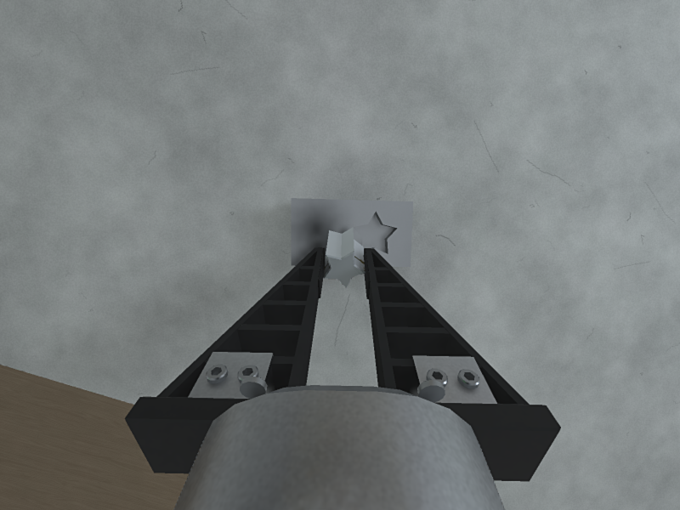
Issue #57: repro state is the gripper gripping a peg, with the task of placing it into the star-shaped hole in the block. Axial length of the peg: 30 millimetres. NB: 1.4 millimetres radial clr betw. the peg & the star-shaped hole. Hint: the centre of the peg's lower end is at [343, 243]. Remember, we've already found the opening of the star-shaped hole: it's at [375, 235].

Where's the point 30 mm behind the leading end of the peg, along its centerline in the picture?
[343, 269]
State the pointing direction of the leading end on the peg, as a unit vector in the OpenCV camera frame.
[0.01, -0.47, 0.88]
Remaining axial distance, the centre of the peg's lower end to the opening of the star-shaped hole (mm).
Hard to tell from nearly end-on: roughly 0 to 13 mm. A side view would help.
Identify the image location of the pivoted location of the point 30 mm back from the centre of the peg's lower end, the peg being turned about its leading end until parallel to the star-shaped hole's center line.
[349, 246]
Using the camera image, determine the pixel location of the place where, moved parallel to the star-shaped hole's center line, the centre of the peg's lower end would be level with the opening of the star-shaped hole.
[342, 242]
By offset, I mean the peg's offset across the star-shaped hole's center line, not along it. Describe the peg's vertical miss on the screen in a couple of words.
Too far down
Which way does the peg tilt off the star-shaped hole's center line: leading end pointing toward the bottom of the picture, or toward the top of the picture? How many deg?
Up, 22 degrees
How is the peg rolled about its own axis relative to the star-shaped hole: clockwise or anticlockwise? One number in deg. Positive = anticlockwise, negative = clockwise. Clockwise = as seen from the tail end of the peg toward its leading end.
-25
